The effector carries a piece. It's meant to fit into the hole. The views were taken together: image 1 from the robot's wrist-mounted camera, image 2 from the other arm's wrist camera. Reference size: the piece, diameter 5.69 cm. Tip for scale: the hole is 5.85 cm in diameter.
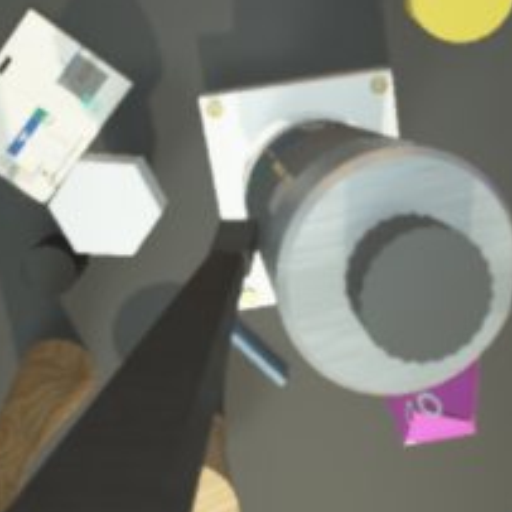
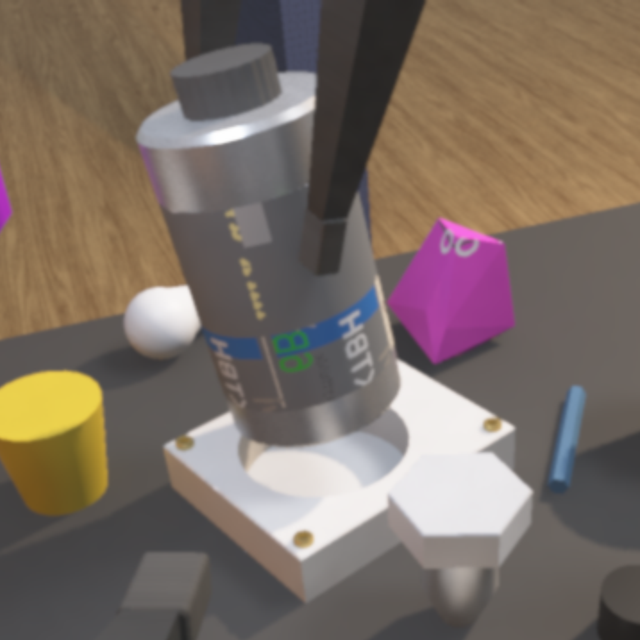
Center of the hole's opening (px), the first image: x=313, y=181
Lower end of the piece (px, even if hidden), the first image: x=315, y=191
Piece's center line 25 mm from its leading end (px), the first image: x=330, y=205
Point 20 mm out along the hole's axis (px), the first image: x=316, y=195
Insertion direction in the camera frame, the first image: [-0.06, -0.21, 0.97]
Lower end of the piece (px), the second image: x=318, y=401
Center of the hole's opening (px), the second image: x=323, y=440
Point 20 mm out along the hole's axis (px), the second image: x=318, y=392
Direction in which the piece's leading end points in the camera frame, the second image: [0.21, 0.82, 0.53]
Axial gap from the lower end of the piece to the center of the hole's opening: 17 mm
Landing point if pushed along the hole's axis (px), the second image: x=322, y=441
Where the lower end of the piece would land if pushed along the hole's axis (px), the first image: x=313, y=179
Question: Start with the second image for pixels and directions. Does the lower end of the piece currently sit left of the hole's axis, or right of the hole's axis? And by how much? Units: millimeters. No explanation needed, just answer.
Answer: 0 mm
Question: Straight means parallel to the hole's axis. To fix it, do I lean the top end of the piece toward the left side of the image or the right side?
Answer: Right side
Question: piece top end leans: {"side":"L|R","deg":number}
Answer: {"side":"L","deg":9}
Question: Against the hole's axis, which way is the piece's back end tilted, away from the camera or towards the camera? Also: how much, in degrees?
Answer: 5° away
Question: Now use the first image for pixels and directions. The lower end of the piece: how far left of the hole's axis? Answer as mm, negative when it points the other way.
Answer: 0
